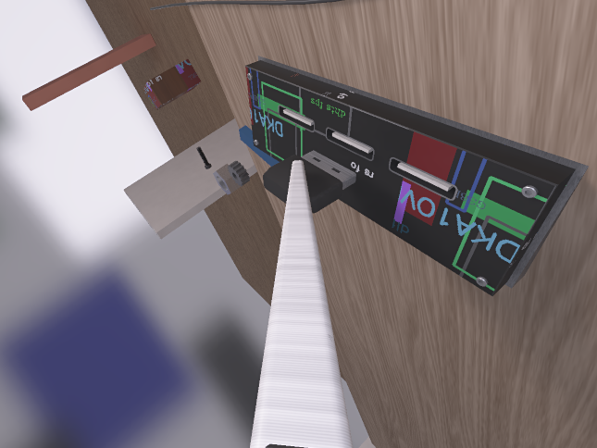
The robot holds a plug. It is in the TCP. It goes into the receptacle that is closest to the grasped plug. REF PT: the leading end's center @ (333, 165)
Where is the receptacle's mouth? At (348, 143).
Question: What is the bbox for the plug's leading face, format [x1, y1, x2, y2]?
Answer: [312, 149, 356, 183]

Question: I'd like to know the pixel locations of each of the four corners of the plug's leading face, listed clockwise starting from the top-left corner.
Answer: (312, 149), (356, 173), (355, 183), (312, 158)

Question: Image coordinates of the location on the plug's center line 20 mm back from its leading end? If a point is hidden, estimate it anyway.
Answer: (303, 182)

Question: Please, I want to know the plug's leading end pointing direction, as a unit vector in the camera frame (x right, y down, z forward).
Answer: [0.82, -0.44, 0.38]

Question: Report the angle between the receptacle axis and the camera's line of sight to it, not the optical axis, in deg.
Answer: 49

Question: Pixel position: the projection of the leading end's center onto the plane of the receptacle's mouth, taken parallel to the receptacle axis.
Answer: (348, 157)

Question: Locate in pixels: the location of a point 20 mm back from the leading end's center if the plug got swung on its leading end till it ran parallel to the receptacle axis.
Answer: (303, 182)

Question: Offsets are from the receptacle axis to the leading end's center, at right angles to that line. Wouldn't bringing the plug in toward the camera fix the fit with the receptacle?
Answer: Yes
